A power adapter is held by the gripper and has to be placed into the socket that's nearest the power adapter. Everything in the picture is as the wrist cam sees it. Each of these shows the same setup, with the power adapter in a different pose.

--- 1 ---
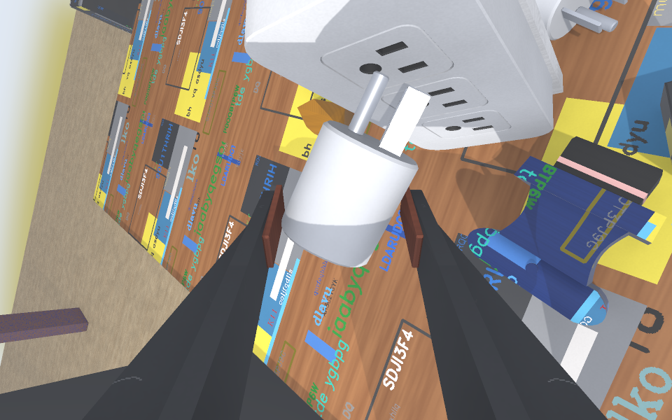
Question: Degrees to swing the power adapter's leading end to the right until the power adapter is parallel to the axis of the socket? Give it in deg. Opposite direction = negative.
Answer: -26
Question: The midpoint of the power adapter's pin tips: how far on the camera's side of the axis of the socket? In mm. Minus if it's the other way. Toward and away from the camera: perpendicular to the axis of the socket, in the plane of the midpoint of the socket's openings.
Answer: 5.5
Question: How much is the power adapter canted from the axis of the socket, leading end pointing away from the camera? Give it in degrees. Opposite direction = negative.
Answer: -21
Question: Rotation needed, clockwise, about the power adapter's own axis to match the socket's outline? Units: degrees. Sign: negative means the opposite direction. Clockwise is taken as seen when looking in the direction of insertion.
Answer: -37
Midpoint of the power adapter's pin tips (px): (401, 83)
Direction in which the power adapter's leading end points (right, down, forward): [0.42, -0.86, -0.30]

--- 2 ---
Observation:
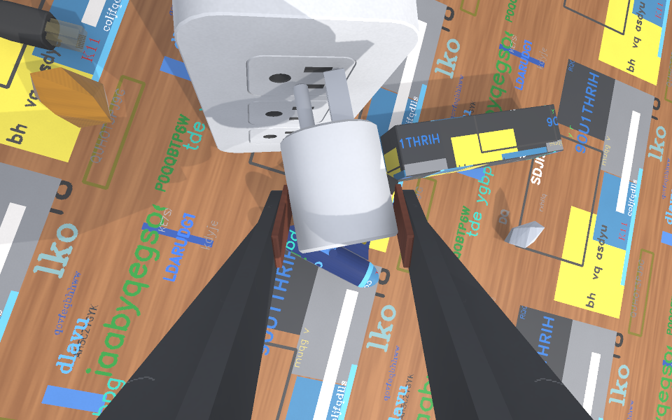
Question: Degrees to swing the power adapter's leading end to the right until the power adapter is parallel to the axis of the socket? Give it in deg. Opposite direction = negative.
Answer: 5
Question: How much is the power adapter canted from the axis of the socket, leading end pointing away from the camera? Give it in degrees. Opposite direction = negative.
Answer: 2
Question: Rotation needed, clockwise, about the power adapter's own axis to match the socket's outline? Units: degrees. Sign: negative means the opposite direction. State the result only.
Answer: 14
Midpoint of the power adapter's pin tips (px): (318, 82)
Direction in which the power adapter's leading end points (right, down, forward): [-0.18, -0.98, 0.08]
